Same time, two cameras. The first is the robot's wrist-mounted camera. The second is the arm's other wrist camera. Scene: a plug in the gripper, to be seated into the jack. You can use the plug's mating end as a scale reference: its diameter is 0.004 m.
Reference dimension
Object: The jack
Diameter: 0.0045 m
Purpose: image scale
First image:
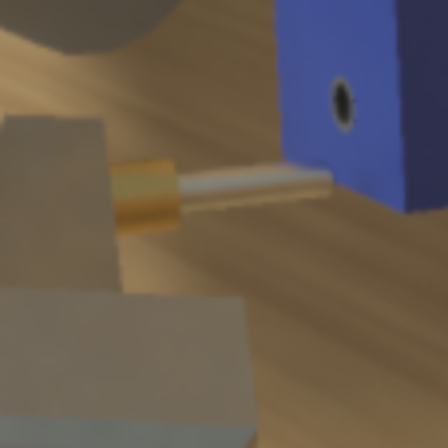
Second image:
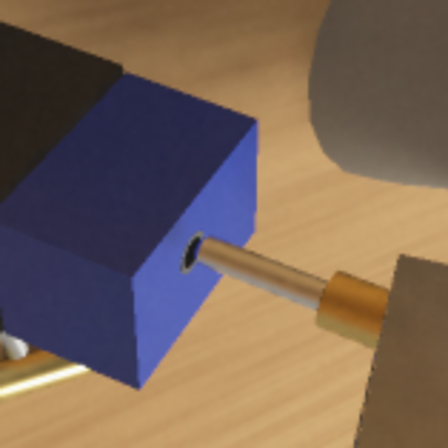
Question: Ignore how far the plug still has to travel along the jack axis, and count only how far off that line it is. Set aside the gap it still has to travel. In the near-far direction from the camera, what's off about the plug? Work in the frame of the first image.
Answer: It's too near the camera.
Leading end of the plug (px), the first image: [330, 176]
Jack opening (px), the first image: [342, 104]
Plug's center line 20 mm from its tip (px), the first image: [151, 195]
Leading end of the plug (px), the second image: [200, 248]
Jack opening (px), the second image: [192, 252]
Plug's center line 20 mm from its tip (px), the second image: [343, 304]
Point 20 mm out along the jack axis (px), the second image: [327, 305]
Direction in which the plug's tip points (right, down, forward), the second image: [-0.92, -0.32, 0.22]
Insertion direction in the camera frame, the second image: [-0.92, -0.32, 0.23]
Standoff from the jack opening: 3.8 mm
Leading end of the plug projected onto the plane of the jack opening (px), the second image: [174, 238]
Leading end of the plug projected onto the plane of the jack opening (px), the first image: [362, 173]
